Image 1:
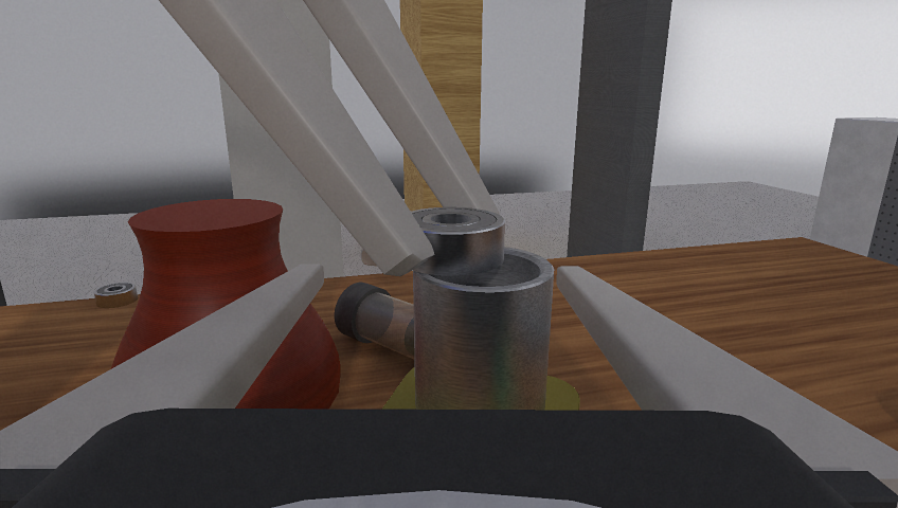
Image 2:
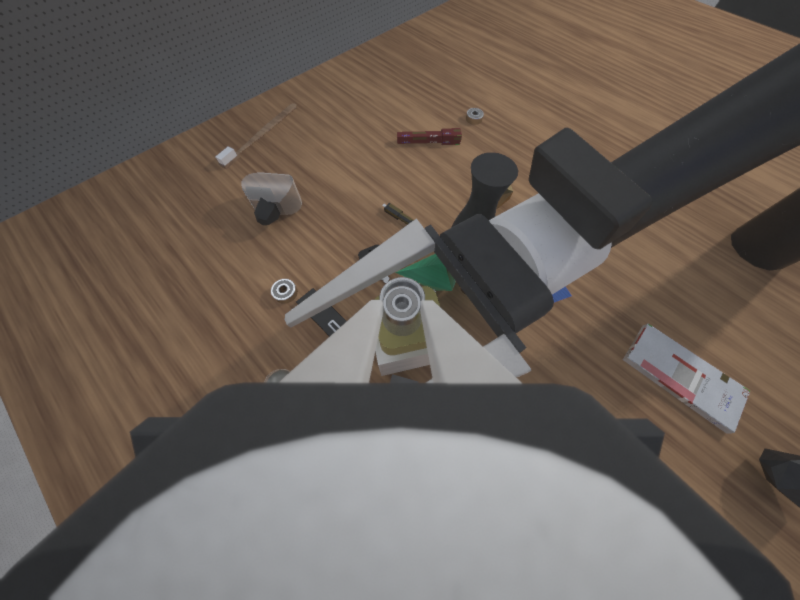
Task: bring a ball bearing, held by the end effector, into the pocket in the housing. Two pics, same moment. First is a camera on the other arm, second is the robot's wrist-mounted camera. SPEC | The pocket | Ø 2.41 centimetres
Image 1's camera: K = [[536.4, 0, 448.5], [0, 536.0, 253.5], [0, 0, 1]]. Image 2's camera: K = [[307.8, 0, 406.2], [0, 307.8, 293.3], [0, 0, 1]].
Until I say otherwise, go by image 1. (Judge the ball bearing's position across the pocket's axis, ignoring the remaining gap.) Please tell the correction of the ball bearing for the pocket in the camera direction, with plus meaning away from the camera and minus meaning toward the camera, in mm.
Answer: -4.0 mm
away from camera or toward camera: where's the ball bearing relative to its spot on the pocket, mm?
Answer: away from camera, 4.0 mm
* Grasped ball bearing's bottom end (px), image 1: x=450, y=257
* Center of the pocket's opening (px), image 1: x=483, y=264
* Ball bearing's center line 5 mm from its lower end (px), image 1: x=450, y=235
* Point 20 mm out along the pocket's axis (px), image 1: x=485, y=169
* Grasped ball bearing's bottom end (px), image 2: x=401, y=308
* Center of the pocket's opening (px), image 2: x=402, y=297
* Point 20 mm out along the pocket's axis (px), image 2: x=402, y=282
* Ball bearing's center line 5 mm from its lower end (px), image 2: x=401, y=305
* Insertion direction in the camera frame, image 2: [-0.02, 0.44, 0.90]
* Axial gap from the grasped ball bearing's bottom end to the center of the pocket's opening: 0.2 mm
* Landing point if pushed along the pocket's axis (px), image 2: x=401, y=308
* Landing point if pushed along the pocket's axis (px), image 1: x=450, y=258
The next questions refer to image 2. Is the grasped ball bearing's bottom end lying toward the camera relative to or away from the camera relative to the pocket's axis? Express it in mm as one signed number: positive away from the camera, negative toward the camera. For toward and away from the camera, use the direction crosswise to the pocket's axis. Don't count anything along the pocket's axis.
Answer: -8.0
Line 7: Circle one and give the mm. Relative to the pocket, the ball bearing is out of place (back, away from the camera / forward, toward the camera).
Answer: Forward, toward the camera, 8.0 mm
